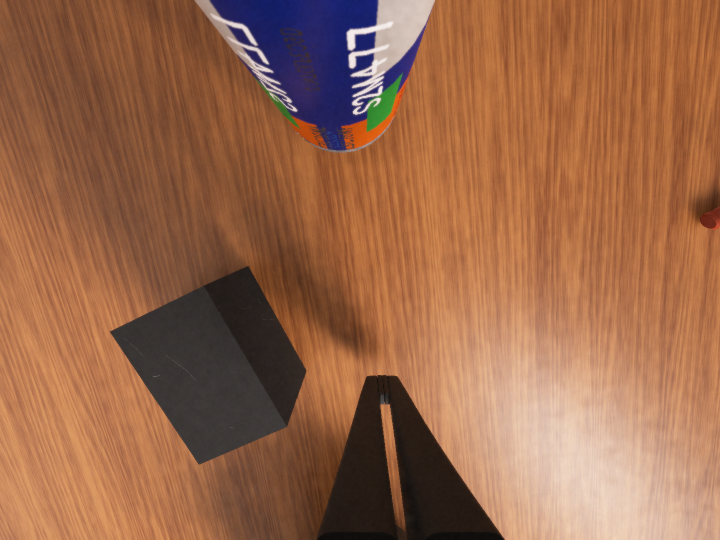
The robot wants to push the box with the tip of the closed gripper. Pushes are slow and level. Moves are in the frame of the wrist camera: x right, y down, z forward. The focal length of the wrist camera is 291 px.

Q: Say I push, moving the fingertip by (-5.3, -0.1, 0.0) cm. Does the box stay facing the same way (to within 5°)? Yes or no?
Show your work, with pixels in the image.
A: The push goes from (381, 379) to (272, 376).
In the image, it goes mostly left.
The center of mass is at (226, 354). Projected to the push's height, it's at (236, 344).
The push's line passes below the center of mass.
Pushing left, below the center of mass, turns it clockwise.
Answer: No

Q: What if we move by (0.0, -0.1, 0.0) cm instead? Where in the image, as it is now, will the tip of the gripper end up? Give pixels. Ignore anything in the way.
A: (381, 378)

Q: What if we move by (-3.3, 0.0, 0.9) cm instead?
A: (317, 373)

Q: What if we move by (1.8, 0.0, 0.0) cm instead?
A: (417, 379)
